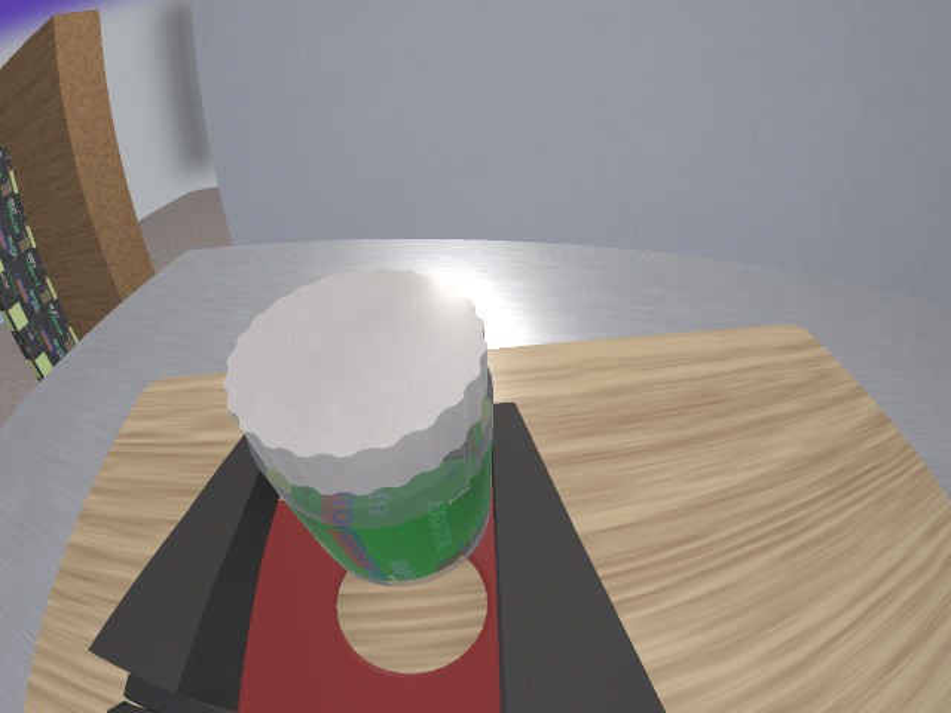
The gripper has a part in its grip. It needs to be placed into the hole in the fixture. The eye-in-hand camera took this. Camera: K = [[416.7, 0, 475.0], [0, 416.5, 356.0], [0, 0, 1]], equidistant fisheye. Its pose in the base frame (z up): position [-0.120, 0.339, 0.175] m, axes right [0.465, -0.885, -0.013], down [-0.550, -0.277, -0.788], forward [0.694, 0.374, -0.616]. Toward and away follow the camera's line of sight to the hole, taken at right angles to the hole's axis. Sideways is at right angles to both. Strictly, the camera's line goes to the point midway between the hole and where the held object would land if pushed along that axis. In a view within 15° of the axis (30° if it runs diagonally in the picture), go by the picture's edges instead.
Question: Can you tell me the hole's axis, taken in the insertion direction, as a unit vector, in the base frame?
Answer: [0.00, 0.00, -1.00]
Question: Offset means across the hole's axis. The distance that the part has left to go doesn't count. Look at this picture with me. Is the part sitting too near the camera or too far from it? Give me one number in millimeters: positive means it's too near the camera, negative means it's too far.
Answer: -15 mm
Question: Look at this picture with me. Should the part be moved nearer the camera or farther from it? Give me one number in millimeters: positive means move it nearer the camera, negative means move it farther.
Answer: +15 mm
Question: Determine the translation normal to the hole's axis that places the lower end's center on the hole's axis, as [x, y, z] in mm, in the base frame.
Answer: [-16.3, -5.9, 0.0]
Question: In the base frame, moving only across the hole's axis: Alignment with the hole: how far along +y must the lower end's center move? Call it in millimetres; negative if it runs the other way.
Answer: -6
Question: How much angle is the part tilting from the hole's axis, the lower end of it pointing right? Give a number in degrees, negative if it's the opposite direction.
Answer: 2
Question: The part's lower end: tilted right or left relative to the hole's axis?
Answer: right
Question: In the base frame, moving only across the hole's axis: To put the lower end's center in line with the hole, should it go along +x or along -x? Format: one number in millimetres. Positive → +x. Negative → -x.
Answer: -16
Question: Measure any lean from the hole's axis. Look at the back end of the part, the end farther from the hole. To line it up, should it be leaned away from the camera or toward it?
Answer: Away
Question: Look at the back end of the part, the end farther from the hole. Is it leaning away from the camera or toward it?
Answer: Toward it
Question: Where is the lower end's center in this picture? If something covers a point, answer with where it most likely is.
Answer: (402, 505)
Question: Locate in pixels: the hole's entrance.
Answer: (409, 600)
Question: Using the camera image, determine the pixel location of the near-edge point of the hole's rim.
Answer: (436, 668)
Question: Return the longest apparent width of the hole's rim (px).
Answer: 152 px
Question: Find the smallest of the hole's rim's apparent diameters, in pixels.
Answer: 137 px
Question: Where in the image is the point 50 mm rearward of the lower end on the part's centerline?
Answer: (367, 402)
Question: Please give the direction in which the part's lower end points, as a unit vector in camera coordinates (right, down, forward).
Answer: [0.01, 0.73, 0.69]
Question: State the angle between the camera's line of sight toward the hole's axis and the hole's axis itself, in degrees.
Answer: 20°
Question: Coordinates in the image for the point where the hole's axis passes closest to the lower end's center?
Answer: (388, 553)
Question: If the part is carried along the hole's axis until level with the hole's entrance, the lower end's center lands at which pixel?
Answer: (418, 560)
